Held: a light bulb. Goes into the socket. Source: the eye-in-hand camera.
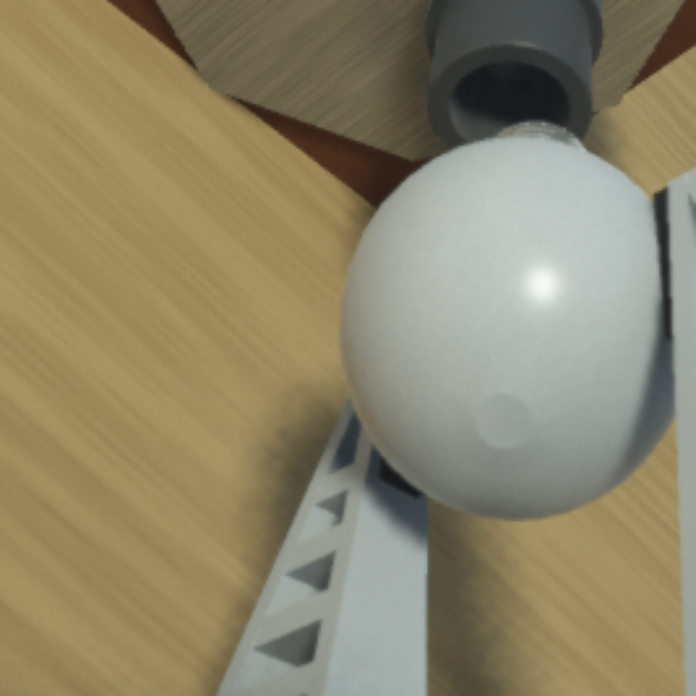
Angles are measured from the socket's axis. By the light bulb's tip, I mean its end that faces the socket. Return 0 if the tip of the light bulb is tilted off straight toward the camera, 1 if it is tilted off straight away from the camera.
1
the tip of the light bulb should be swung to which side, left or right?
left
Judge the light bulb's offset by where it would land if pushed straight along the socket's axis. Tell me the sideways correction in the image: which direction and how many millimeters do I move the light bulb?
Left, 4.0 mm
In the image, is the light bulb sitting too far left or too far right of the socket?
Right
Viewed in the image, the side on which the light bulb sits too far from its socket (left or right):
Right
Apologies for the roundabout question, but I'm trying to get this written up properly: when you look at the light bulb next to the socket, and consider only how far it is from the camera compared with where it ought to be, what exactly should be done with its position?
Move it closer to the camera
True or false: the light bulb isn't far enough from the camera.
False
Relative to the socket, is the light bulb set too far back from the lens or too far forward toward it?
Too far back from the lens, 3.6 mm.
